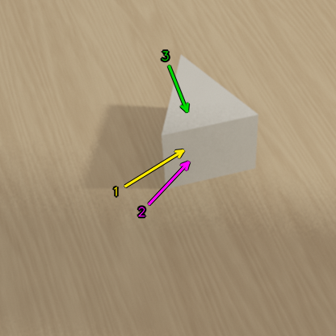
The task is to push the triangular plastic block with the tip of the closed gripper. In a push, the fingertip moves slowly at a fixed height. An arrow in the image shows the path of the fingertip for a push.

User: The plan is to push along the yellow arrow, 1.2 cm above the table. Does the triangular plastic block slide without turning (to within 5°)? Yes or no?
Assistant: No
